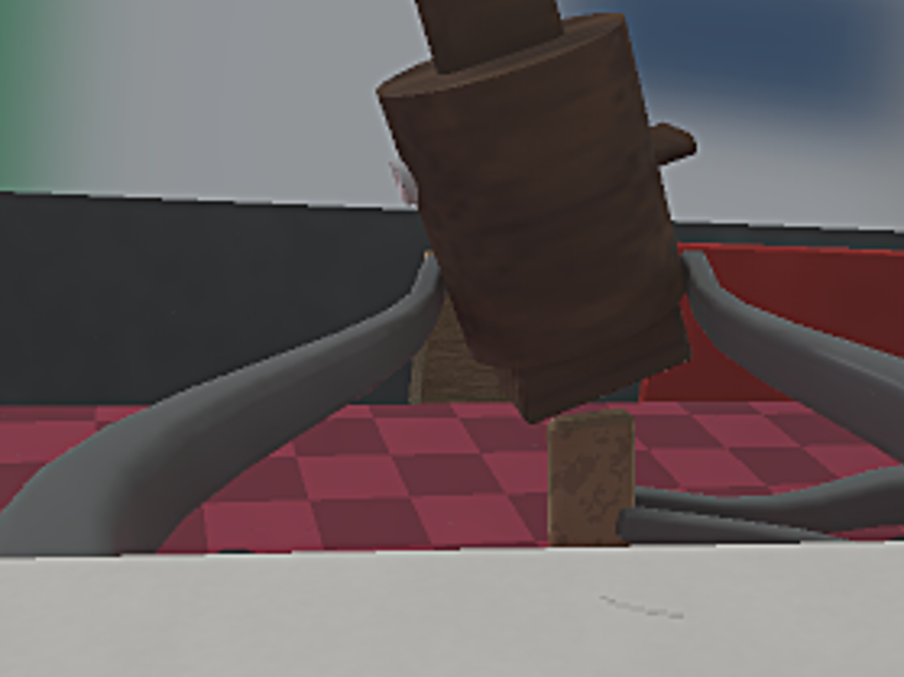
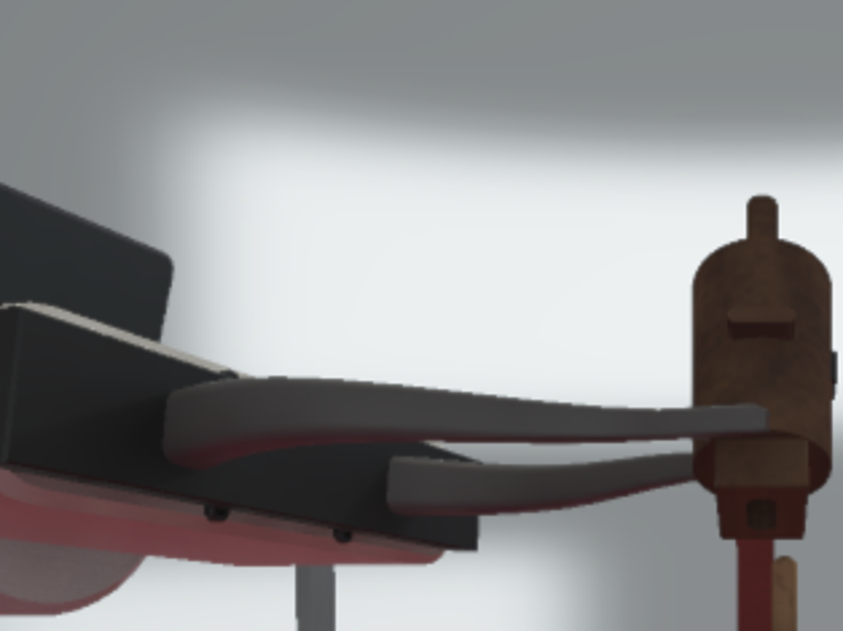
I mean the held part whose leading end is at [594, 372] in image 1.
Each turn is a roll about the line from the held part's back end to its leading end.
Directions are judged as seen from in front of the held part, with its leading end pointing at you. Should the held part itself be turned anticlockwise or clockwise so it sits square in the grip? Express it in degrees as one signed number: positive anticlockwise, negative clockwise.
18
